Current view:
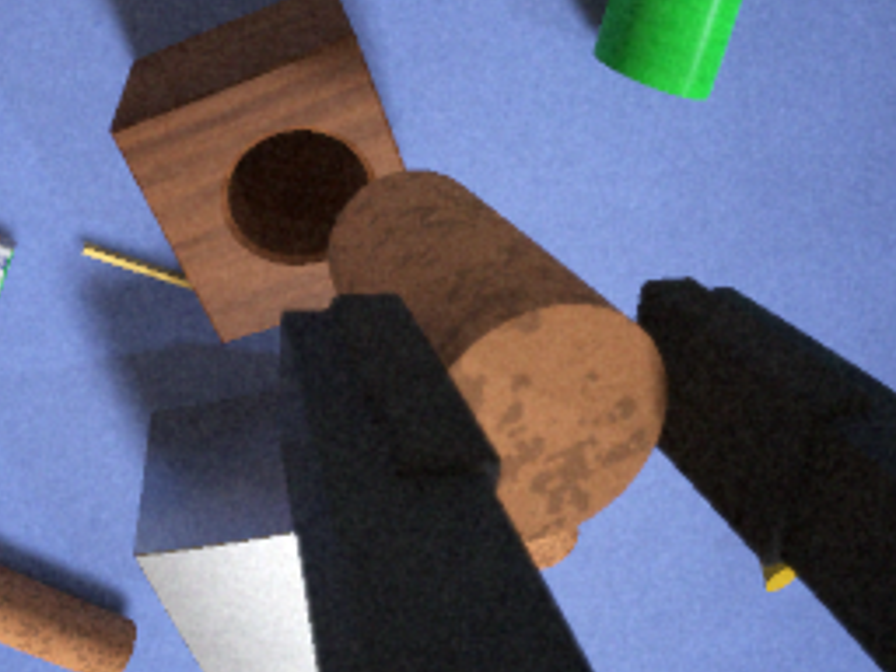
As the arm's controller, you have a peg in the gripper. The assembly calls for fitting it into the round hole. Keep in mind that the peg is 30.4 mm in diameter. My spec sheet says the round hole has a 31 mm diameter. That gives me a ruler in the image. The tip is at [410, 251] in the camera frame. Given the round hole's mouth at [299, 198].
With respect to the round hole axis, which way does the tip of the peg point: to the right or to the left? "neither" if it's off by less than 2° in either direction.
Left
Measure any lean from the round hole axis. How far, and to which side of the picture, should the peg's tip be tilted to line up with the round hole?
6° to the right
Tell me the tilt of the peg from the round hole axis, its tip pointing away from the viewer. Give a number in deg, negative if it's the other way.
13
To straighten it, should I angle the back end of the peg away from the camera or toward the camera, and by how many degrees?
Away from the camera, 13 degrees
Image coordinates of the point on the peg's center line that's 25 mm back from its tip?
[449, 302]
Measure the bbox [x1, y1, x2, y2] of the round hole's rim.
[227, 133, 370, 259]
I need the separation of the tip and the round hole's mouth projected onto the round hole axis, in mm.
32.0
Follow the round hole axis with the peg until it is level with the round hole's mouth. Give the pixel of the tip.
[383, 172]
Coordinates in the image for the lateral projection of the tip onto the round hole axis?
[310, 282]
